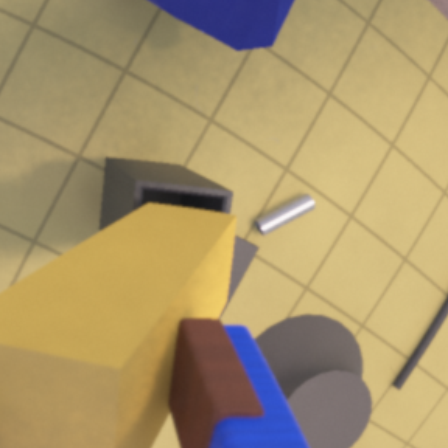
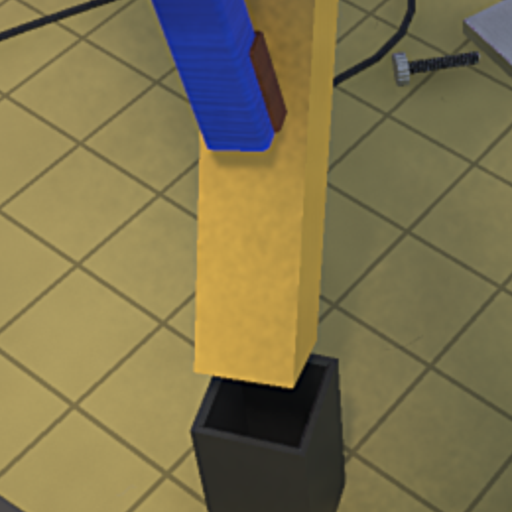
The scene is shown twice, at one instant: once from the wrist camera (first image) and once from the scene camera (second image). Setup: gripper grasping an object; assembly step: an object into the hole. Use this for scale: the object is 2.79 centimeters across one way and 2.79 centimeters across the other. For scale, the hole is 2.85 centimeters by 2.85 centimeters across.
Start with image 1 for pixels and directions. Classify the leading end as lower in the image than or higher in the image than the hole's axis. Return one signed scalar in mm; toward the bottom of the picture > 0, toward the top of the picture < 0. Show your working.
Leading end at (188,251), hole at (179,234)
Gap along the axis ≈ 17.3 mm
Pushed straight in, it lands at (175,238)
Its miss has a component of 4.2 px toward the bottom of the picture
Scale that way ≈ 2.82 px/mm
Offset = 4.2 / 2.82 = 1.5 mm
Answer: 1.5
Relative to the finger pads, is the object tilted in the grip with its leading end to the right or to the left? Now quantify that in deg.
Right, 26°
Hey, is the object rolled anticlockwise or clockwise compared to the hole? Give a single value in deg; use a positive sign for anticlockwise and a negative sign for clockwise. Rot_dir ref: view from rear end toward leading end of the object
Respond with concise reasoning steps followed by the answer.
Across its leading end, its midline runs from (146,245) to (232,259)
Matched to the hole, that would run from (146,243) to (231,261)
So it's rolled about 3° anticlockwise
Answer: 3
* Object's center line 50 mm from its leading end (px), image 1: (145,299)
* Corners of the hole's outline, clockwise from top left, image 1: (143,189), (224,198), (212,277), (134,270)
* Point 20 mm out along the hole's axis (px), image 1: (195,249)
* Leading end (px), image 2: (257,356)
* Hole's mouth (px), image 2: (265,394)
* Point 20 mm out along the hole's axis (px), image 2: (260,355)
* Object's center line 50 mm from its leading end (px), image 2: (264,193)
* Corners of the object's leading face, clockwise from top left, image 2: (223,326), (316,340), (292,388), (194,372)
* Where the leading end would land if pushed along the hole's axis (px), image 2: (261,389)
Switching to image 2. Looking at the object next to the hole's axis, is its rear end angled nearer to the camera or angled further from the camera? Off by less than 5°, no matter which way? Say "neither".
Further
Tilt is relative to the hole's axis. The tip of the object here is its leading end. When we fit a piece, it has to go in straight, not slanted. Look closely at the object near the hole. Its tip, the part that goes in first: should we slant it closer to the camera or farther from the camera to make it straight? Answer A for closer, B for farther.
B
